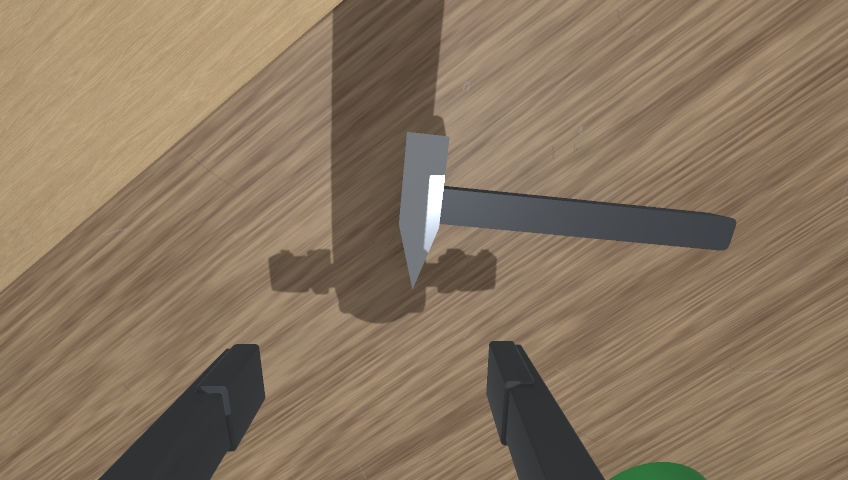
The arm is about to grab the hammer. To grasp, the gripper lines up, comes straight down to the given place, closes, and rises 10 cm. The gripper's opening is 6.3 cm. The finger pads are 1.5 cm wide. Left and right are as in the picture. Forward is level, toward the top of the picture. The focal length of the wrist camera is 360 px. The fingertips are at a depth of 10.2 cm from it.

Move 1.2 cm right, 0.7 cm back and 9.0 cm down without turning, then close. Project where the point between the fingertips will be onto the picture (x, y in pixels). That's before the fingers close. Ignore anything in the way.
[416, 277]

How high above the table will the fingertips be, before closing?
1.9 cm

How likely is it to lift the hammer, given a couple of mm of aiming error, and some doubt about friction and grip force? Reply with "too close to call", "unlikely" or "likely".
too close to call

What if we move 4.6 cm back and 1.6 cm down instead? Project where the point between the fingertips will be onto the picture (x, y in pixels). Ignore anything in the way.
[384, 454]

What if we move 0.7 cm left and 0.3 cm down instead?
[353, 364]

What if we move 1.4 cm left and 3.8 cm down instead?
[349, 311]

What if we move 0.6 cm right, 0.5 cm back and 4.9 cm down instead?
[403, 310]
